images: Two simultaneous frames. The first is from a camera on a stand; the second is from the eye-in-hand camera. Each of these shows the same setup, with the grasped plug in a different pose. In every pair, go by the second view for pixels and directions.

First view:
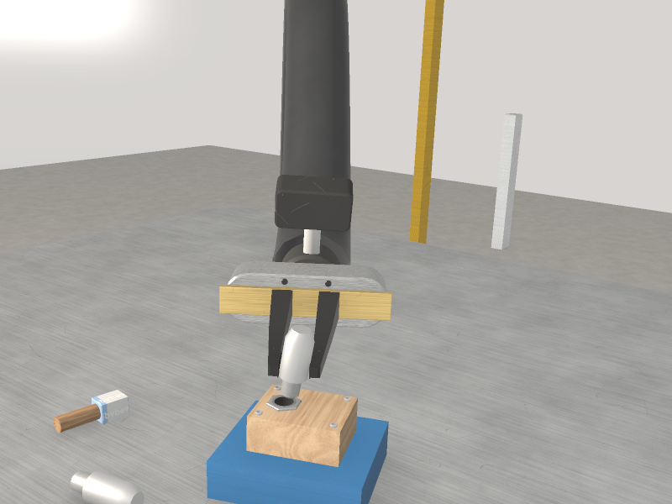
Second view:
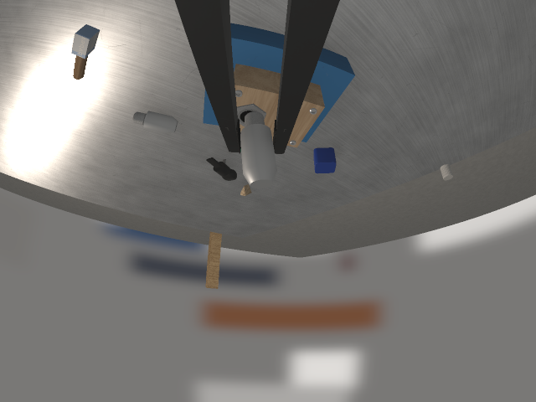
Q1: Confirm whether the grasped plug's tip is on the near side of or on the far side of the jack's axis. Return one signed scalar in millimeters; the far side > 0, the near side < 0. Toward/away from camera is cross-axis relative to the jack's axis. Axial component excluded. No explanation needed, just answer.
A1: -4

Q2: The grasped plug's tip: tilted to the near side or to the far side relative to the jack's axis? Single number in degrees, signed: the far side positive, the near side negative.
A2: -3

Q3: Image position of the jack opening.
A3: (249, 117)

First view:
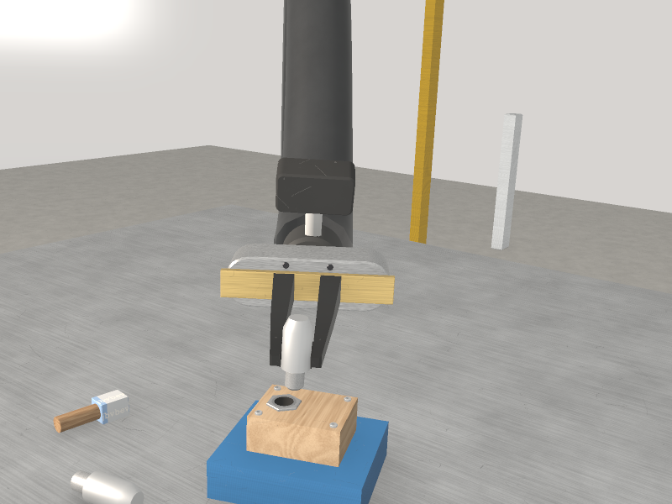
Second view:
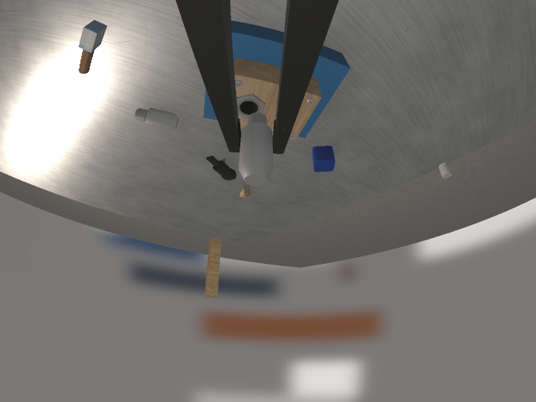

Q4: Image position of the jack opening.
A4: (248, 107)

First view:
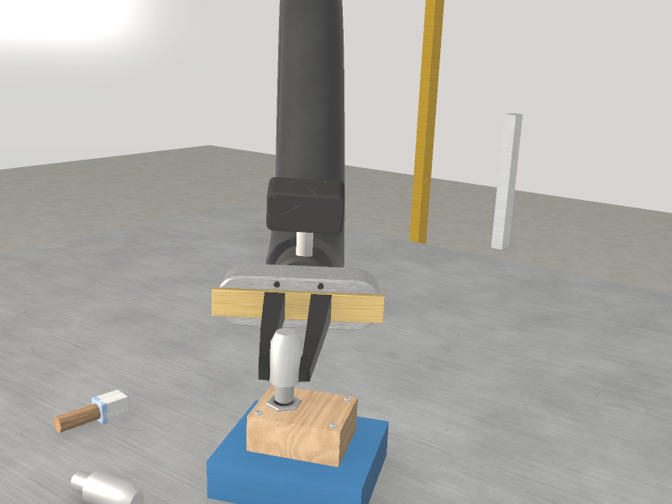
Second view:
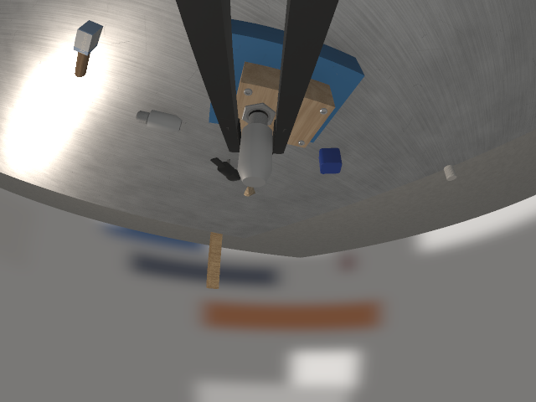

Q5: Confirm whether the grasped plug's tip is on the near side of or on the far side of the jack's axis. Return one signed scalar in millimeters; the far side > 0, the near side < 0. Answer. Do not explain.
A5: 0

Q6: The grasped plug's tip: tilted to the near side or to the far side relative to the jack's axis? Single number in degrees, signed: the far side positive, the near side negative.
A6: 0

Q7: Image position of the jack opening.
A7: (258, 116)

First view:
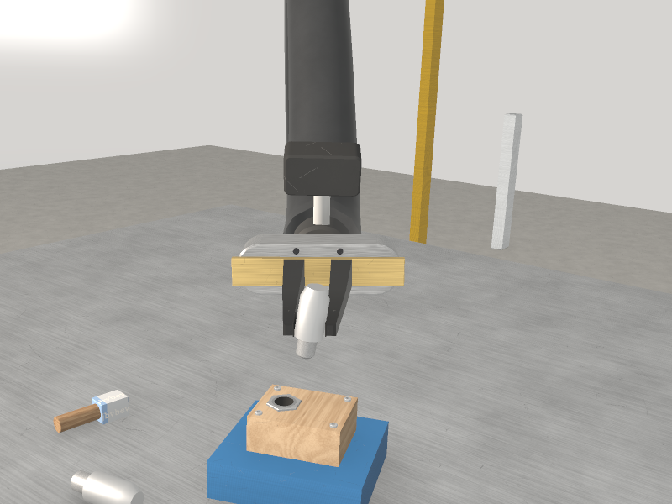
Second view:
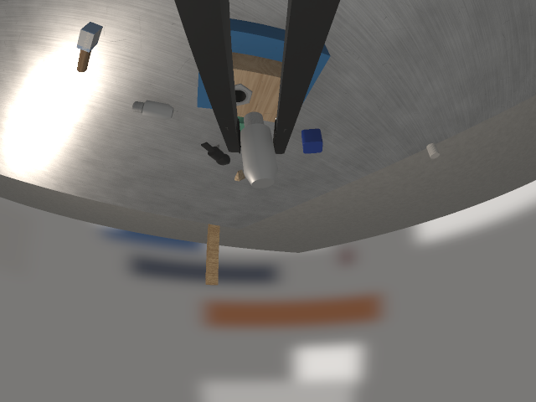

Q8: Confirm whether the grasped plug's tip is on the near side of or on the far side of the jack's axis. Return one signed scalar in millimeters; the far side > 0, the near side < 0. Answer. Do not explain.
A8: -8

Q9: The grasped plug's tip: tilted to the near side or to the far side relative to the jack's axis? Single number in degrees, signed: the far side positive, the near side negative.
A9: -1

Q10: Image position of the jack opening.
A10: (237, 96)
